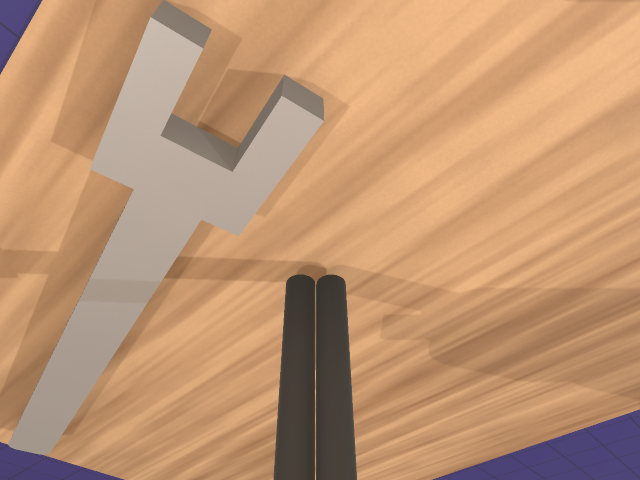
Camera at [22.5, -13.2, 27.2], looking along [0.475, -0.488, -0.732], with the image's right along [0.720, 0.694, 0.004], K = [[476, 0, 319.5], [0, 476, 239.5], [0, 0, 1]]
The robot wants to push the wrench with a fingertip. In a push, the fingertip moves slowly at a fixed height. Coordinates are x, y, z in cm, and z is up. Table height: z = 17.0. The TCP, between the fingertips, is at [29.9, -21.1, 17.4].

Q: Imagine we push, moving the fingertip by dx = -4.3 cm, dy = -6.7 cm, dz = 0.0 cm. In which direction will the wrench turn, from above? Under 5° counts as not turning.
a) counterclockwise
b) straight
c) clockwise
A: b
